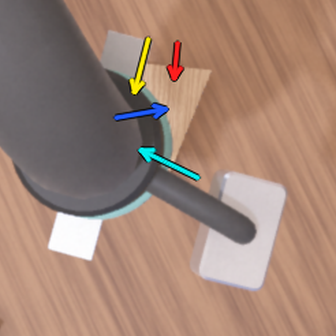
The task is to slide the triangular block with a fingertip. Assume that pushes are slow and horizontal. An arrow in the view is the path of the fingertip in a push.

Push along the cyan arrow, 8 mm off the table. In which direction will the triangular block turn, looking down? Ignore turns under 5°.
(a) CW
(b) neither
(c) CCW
a
